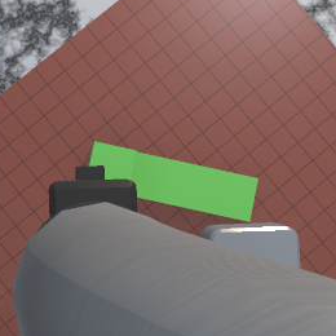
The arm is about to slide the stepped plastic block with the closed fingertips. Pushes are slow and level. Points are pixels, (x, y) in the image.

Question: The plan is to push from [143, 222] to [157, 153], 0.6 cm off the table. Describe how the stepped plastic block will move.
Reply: It slides, and turns counterclockwise by about 35° (seen from above).
